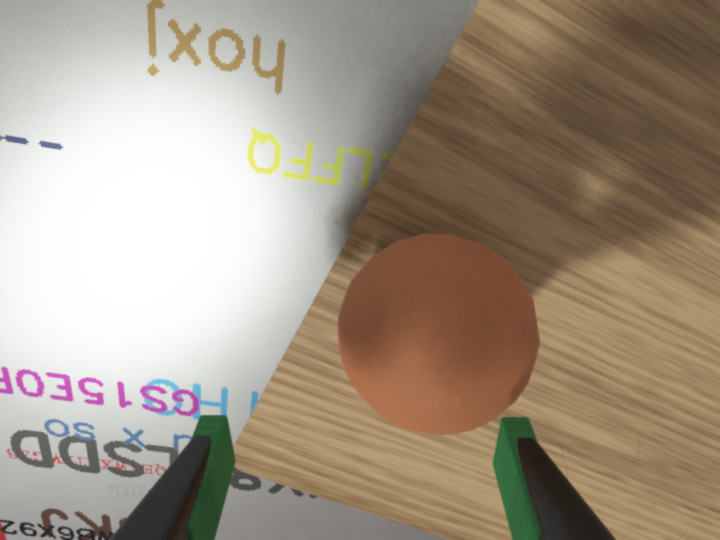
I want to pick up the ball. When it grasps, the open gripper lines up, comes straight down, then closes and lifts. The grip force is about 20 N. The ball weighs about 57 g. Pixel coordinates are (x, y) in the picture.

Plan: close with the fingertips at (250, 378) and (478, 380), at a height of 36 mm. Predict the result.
A finger hits the ball on the way in.
